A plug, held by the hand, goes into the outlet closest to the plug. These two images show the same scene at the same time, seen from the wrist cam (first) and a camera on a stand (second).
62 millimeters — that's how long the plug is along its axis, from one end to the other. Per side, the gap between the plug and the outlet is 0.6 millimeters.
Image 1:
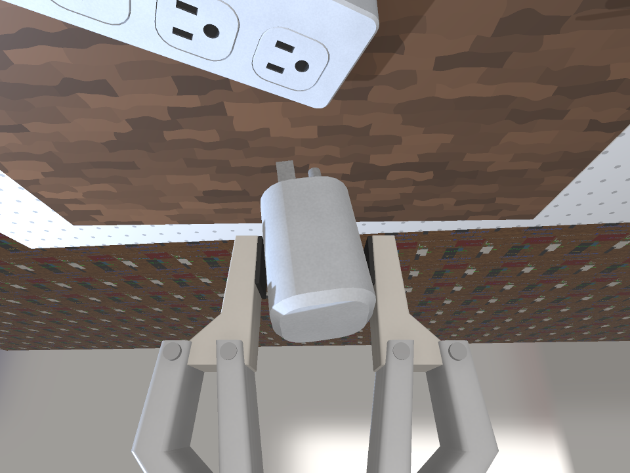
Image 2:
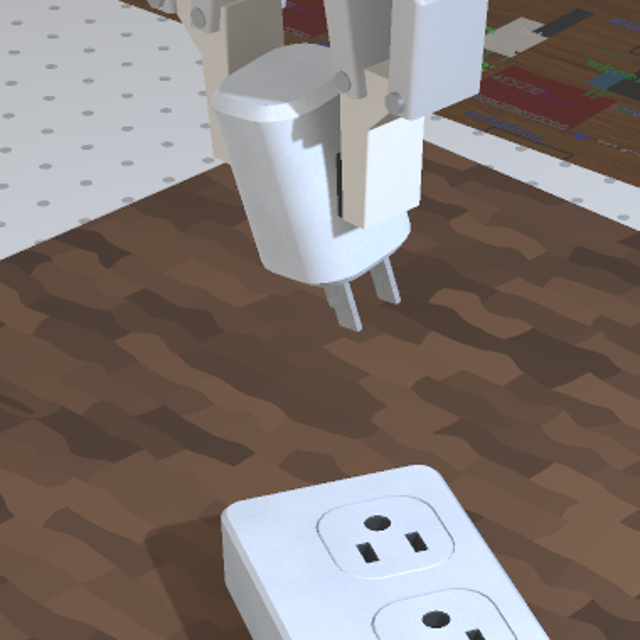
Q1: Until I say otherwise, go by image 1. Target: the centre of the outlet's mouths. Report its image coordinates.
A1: (290, 61)

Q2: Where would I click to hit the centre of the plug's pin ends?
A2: (298, 172)

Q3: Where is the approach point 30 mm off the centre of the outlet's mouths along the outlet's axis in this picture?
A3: (288, 110)

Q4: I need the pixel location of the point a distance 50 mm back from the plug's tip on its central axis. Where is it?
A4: (318, 287)

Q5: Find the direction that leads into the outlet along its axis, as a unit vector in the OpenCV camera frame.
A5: [0.00, -0.90, 0.43]

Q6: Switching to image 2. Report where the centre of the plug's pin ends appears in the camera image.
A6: (356, 309)

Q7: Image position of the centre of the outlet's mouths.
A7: (385, 535)

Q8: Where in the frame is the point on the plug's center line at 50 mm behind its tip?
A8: (300, 121)

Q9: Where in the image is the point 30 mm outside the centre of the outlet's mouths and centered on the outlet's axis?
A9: (383, 435)

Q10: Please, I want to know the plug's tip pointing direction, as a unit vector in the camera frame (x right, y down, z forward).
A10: [0.16, 0.80, 0.57]

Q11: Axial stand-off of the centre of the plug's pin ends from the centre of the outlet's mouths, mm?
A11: 64 mm

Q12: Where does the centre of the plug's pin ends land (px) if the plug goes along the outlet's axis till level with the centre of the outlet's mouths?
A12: (361, 532)

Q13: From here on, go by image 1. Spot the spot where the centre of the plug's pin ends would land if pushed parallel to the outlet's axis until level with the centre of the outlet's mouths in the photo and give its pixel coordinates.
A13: (301, 56)

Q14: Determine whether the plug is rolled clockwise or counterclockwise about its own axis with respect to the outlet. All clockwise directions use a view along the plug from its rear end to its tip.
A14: Counterclockwise

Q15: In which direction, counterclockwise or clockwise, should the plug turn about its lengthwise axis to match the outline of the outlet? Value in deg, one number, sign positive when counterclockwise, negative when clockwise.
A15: -25

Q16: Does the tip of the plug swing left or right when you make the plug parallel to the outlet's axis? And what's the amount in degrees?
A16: Right, 8°

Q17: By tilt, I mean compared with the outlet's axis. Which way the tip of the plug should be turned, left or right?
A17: It should be turned to the right.

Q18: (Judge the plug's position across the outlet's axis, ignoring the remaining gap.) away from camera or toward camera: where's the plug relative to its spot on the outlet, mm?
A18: toward camera, 3 mm

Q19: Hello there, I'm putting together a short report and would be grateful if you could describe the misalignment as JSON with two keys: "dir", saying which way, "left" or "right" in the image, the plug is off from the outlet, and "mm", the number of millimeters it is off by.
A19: {"dir": "right", "mm": 5}

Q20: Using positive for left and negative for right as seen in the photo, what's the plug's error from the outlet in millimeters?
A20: -5 mm

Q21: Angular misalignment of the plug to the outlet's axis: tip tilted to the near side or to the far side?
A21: Far side

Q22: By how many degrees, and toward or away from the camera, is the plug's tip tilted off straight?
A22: 11 degrees, away from the camera.

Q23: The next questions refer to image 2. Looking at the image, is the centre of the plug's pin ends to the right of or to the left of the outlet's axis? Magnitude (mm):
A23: Left, 6 mm
